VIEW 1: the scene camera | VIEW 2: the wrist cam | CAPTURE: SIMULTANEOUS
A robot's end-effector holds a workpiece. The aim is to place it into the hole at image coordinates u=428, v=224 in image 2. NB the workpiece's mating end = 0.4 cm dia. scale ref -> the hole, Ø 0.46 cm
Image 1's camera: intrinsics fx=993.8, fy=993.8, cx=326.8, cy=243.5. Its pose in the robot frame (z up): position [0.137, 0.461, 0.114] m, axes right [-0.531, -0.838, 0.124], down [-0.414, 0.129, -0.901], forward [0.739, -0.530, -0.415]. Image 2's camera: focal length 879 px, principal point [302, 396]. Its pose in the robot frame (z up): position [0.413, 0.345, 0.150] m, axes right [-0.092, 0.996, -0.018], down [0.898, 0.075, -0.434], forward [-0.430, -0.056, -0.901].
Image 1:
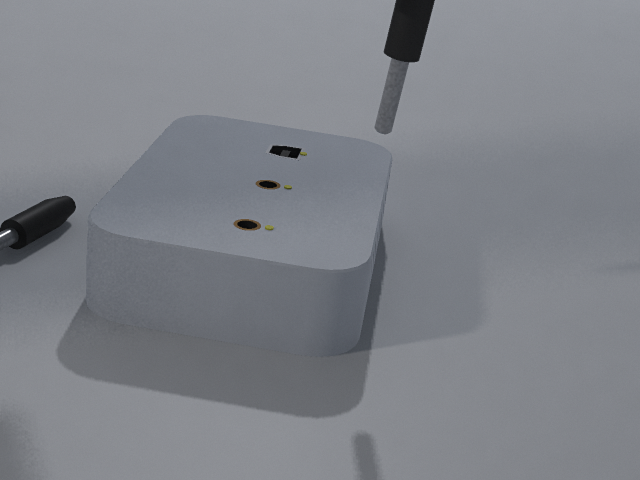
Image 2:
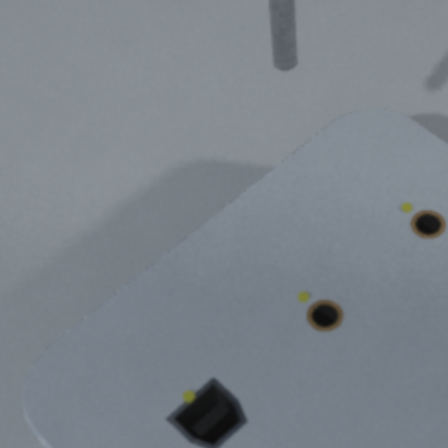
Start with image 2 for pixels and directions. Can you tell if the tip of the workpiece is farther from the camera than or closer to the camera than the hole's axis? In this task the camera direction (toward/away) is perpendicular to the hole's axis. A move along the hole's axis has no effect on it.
Farther

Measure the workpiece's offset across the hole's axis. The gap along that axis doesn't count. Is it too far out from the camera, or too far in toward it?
Too far out from the camera, 11.4 mm.

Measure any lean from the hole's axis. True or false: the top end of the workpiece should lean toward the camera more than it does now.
True

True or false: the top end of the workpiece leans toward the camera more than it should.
False
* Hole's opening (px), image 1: [247, 224]
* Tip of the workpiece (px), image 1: [382, 131]
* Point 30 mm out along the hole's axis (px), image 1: [259, 98]
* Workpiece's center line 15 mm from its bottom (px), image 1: [398, 68]
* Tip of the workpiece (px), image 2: [285, 65]
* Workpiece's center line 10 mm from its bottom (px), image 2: [282, 9]
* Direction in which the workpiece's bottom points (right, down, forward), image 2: [0.03, 0.53, 0.85]
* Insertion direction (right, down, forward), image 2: [0.02, 0.43, 0.90]
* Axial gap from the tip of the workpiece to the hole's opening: 24.4 mm
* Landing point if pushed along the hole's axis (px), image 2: [290, 167]
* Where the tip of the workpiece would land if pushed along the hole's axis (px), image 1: [367, 230]

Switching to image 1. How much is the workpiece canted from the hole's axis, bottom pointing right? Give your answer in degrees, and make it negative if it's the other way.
-4.7

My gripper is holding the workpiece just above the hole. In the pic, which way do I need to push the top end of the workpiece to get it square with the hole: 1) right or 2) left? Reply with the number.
2
